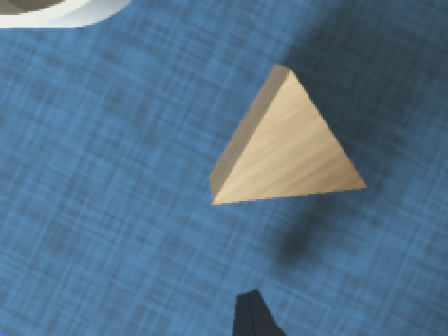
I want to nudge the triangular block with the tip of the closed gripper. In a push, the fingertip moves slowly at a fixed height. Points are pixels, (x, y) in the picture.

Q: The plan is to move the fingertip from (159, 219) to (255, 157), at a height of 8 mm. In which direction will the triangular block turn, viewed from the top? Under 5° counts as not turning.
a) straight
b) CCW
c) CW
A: a
